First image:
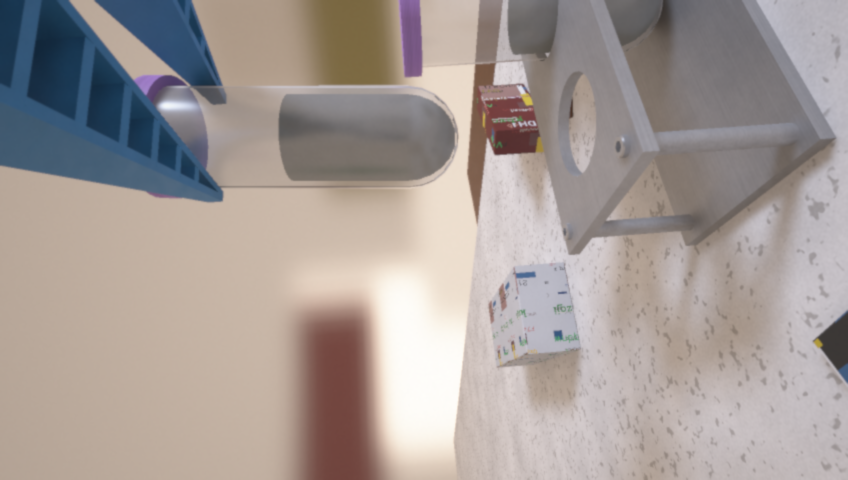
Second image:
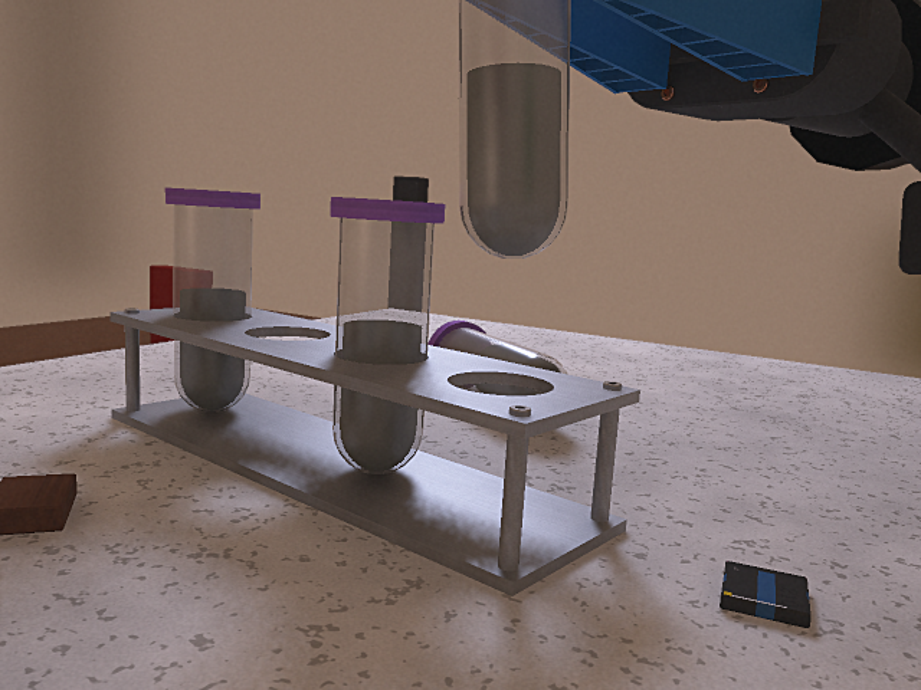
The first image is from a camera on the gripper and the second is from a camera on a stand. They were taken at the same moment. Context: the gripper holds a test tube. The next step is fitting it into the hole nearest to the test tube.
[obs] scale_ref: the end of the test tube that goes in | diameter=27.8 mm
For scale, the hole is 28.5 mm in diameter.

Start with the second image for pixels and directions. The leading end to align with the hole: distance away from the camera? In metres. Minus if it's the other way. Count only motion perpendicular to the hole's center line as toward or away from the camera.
0.001
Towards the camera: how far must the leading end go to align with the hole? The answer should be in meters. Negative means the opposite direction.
-0.001
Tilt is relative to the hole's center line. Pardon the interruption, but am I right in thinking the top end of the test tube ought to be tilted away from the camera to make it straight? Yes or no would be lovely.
No
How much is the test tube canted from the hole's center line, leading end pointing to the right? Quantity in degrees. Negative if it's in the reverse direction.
4
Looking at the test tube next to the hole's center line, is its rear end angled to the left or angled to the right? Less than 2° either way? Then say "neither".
left
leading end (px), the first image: [457, 138]
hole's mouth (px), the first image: [574, 125]
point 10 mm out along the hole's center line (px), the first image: [539, 127]
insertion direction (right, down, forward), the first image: [1.00, -0.08, 0.03]
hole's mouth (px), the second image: [500, 382]
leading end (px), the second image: [513, 258]
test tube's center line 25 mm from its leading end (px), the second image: [513, 159]
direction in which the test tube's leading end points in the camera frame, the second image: [0.01, 0.99, 0.12]
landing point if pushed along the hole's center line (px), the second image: [504, 384]
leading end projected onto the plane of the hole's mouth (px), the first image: [575, 130]
